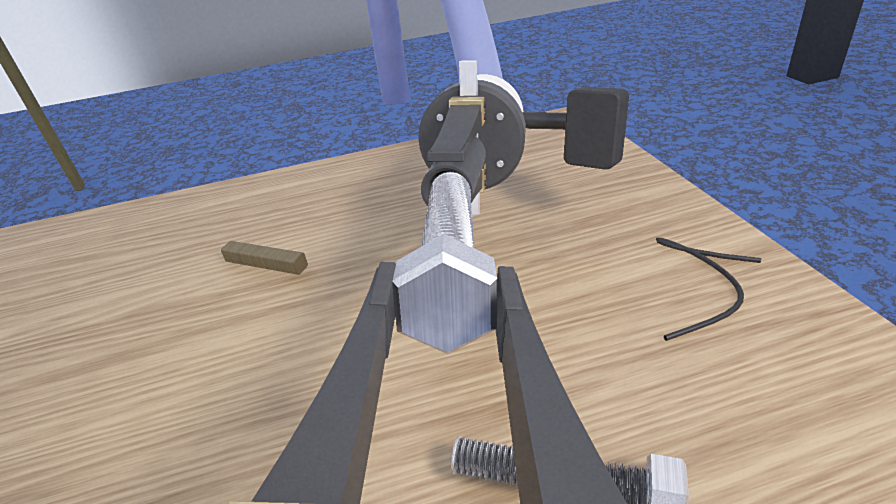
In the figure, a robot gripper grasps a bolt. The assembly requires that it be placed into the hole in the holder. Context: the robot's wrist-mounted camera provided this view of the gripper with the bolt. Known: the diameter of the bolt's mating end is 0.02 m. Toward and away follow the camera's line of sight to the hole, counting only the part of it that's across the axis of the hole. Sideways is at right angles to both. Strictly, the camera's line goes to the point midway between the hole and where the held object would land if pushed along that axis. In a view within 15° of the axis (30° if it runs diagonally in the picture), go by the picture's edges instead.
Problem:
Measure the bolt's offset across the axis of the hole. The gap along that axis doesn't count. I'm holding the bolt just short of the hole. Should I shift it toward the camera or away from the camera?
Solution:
I should shift it away from the camera.

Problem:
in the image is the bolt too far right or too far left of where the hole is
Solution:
too far right

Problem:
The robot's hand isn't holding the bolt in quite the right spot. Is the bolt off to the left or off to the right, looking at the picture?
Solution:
It's off to the right.

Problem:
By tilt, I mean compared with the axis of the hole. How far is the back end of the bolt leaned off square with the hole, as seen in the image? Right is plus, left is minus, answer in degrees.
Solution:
7°

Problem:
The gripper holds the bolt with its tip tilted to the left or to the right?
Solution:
The tip is tilted to the left.

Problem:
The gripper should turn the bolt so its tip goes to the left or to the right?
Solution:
So the tip goes to the right.
